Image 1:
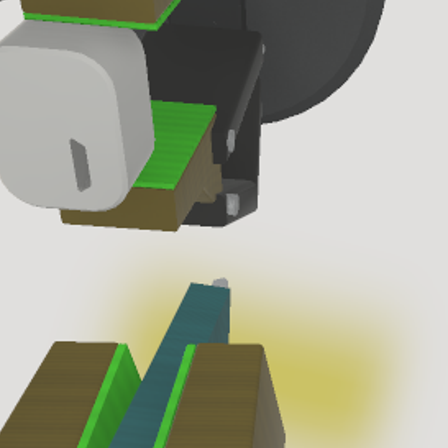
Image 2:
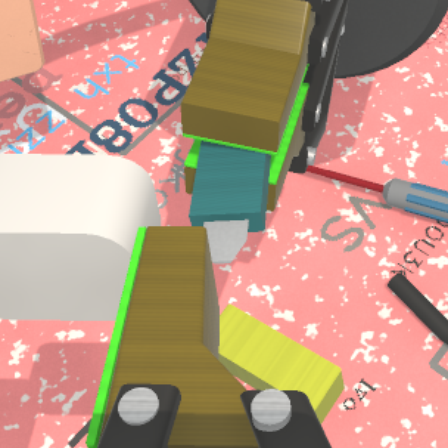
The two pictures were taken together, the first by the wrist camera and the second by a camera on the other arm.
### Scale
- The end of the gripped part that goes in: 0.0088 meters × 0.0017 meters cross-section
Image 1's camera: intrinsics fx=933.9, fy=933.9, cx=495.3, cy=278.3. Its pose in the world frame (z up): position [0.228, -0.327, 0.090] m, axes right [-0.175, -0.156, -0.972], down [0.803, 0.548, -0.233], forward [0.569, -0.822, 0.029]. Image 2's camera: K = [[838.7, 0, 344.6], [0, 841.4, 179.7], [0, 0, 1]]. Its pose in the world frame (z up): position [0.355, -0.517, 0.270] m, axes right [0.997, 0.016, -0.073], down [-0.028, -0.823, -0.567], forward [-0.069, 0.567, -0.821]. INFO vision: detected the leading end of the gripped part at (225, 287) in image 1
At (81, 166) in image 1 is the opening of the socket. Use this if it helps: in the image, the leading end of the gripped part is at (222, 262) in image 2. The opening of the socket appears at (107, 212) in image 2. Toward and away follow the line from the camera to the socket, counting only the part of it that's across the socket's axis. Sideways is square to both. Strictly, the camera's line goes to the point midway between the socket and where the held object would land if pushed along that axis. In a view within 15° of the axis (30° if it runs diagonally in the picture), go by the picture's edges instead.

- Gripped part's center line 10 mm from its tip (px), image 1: (209, 325)
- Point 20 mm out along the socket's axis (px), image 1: (31, 233)
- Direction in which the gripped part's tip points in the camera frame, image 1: [0.01, -0.55, 0.83]
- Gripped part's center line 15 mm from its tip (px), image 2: (229, 201)
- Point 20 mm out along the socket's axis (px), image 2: (131, 129)
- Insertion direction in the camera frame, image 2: [-0.01, 0.71, -0.71]
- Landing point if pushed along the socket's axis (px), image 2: (216, 302)
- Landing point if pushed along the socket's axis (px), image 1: (237, 256)
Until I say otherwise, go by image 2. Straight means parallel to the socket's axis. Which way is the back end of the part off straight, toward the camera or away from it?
Toward the camera, by 2°.
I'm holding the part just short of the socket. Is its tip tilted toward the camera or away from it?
Away from the camera.
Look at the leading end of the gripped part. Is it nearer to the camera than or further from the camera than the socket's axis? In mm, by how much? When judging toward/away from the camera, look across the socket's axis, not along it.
Further, 18.3 mm
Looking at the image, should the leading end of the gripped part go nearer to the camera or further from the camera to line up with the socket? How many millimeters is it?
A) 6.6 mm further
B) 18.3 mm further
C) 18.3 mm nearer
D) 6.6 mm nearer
C
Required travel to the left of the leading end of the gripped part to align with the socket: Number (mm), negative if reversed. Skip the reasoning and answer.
20.6
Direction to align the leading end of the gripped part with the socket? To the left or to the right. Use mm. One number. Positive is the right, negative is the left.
-20.6
